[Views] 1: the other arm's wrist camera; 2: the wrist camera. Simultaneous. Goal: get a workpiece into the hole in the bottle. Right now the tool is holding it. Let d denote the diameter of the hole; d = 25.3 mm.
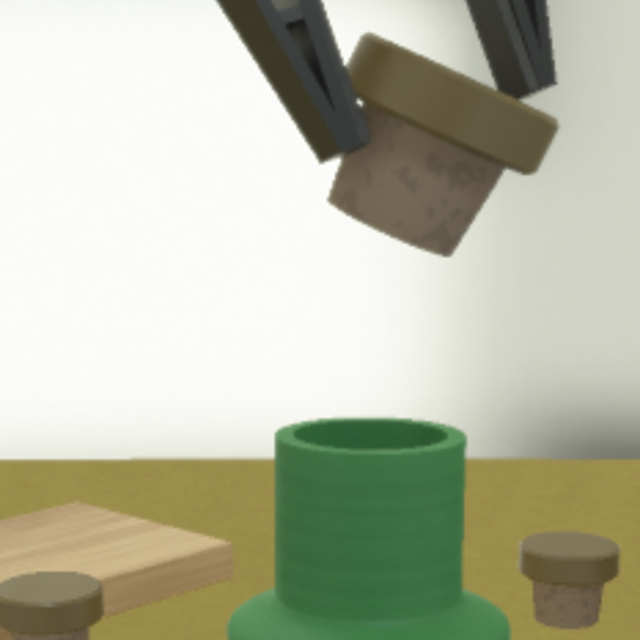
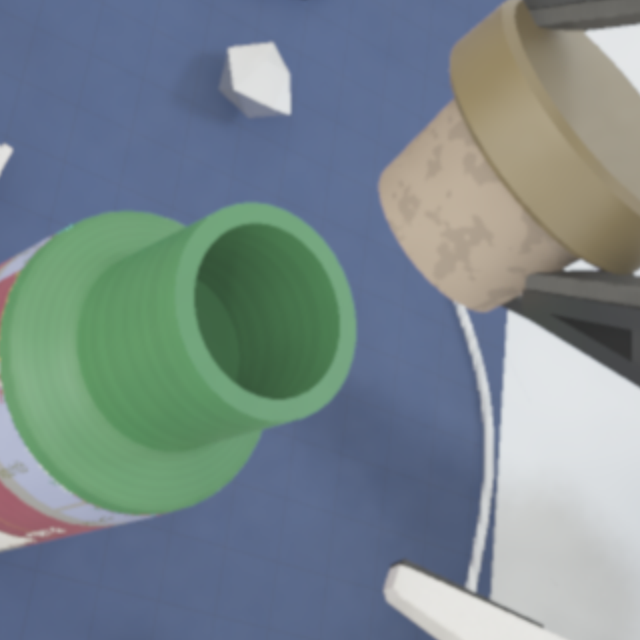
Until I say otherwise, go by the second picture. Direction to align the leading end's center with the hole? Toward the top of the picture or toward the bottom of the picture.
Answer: down
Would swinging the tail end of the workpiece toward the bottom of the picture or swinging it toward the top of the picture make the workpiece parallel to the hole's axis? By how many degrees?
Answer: 14.7° down
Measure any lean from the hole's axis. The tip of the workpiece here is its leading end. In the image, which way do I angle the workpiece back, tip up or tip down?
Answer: Tip up
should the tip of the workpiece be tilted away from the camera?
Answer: yes
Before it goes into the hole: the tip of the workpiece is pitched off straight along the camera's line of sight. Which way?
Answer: Toward the lens
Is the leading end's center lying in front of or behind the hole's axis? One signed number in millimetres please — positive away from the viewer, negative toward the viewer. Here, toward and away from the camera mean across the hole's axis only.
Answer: 2
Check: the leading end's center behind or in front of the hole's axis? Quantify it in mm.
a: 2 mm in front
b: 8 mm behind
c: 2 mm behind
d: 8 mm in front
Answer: c
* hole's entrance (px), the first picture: (370, 434)
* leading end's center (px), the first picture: (389, 227)
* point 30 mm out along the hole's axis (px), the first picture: (375, 249)
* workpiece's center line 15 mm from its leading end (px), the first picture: (430, 141)
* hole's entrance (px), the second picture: (269, 309)
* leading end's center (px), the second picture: (441, 236)
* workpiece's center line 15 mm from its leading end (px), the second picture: (532, 166)
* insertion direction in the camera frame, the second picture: [-0.64, 0.31, 0.71]
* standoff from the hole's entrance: 34 mm
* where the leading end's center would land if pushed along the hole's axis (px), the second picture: (280, 300)
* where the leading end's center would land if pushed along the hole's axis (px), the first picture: (383, 436)
